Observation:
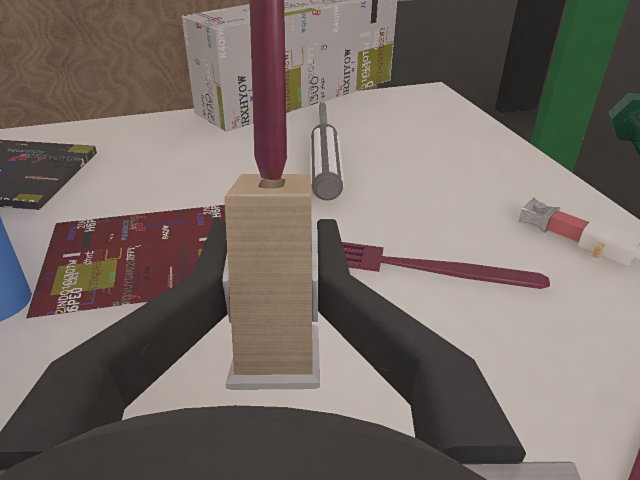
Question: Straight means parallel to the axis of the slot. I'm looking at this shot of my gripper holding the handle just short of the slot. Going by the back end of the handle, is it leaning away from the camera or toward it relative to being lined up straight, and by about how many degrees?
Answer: Away from the camera, 5°
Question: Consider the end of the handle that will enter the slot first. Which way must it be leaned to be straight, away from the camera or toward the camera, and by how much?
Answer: Away from the camera, 5°
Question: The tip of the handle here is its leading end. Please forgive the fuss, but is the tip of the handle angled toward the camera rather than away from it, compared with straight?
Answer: Yes
